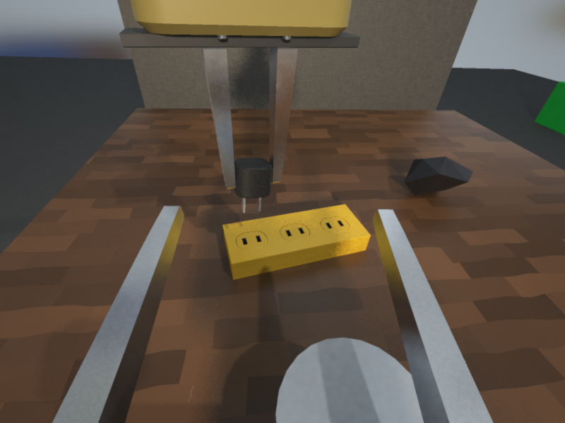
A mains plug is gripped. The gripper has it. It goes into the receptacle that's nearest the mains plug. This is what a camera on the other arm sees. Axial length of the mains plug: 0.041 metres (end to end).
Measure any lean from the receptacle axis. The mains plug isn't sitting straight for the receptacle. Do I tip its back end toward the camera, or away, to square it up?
Toward
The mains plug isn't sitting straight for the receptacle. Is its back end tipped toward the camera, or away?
Away
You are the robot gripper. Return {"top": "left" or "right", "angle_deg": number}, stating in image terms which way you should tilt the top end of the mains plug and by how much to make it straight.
{"top": "left", "angle_deg": 4}
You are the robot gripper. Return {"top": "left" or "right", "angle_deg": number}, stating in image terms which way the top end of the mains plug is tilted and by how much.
{"top": "right", "angle_deg": 4}
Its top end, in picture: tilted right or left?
right
